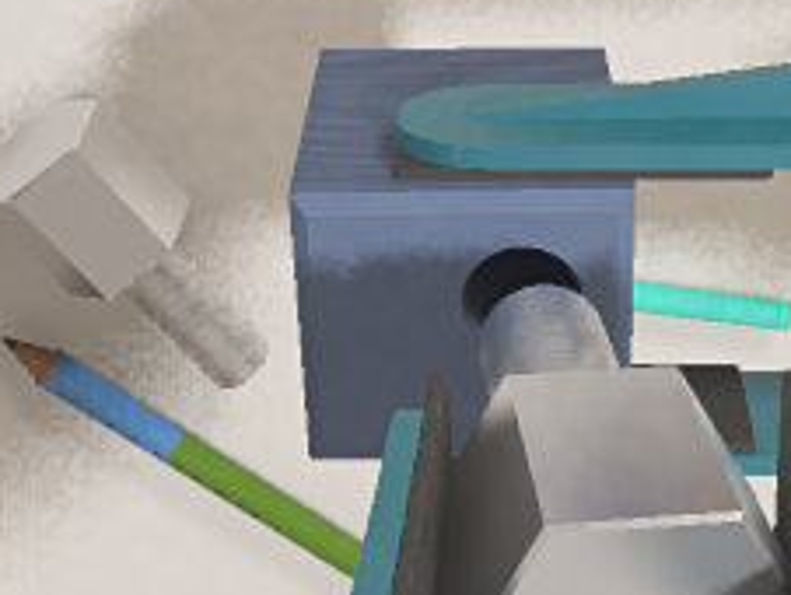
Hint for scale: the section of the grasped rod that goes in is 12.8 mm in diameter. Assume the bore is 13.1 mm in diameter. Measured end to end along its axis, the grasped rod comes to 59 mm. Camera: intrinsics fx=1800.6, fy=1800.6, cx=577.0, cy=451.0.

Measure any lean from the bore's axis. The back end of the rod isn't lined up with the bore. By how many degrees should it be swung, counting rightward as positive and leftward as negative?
-5.3°
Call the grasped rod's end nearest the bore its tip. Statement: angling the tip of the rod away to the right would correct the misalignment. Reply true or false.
true
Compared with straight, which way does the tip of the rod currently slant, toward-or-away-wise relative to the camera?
Away from the camera
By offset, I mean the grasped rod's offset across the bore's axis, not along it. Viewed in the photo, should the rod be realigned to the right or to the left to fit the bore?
Left
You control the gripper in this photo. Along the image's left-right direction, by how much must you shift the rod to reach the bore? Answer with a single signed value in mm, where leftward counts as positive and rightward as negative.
+2 mm
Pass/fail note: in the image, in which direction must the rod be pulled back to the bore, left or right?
Left
